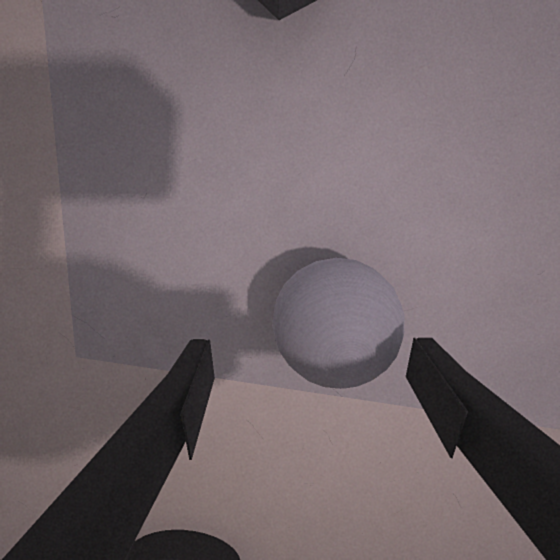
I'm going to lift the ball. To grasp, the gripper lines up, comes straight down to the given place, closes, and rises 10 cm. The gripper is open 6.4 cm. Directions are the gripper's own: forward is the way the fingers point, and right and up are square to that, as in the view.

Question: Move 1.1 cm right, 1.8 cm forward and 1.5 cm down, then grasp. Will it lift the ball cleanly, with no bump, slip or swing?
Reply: Yes.
